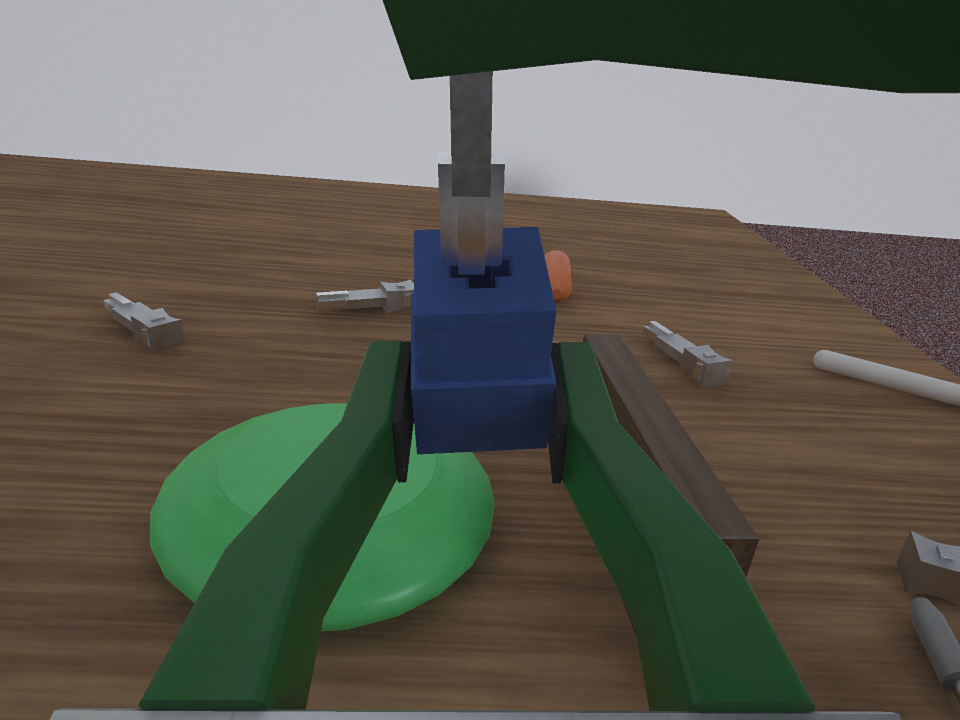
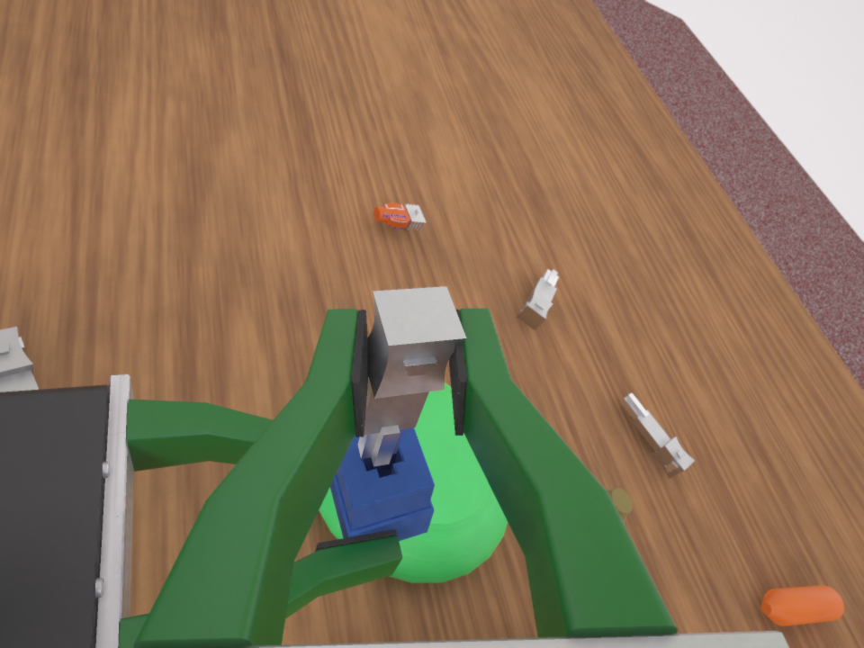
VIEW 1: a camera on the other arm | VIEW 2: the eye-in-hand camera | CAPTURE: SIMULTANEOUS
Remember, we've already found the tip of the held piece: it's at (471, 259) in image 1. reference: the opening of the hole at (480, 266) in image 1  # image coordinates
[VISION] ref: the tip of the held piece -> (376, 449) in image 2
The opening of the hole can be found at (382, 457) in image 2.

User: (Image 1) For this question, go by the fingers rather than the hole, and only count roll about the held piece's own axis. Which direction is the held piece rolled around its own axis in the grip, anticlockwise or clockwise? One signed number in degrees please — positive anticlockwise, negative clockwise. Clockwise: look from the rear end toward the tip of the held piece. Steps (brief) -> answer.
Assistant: Across its tip, its midline runs from (443, 259) to (499, 259)
Square in the fingers, that would run from (444, 255) to (499, 263)
So it's rolled about 14° anticlockwise
Answer: +14

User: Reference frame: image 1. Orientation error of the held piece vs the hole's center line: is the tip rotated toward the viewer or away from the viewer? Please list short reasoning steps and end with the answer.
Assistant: Tip at (471, 259)
30 mm back along its center line: (471, 92)
If it were straight, that would be at (472, 101)
The difference has a component of 9.9 px away from the viewer
At about 2.97 px/mm, that's 9.9 / 2.97 = 3.3 mm
Its rear end leans asin(3.3 / 30) = 6° that way, so its tip points toward the viewer
Answer: Toward

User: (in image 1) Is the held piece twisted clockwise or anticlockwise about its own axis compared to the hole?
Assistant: Clockwise

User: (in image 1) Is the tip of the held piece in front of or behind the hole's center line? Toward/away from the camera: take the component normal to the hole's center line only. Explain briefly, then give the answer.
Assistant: Image 1: tip at (471, 259), hole at (480, 266)
Image 2: tip at (376, 449), hole at (382, 457)
Let g be the gap along the axis, d the offset away from image 1's camera, and s the offset to the right in image 1
s ≈ -1.7 mm
In image 1 it looks 1.3 mm out along the axis: 0.78 g + 0.62 d + 0.01 s = 1.3
In image 2 it looks -1.9 mm across the axis (right is positive): 0.95 d + 0.31 s = -1.9
Solving: g = 2.8 mm, d = -1.4 mm
Answer: In front

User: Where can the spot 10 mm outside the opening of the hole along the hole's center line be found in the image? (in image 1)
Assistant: (481, 222)

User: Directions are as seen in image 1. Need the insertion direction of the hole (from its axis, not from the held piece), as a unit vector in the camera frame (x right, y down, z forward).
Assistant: [-0.02, 0.69, 0.72]

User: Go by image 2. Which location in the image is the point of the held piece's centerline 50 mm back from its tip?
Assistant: (407, 351)

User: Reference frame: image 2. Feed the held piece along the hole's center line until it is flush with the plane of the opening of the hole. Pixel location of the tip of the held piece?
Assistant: (376, 453)

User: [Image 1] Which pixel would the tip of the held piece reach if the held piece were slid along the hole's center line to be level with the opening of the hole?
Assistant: (471, 271)
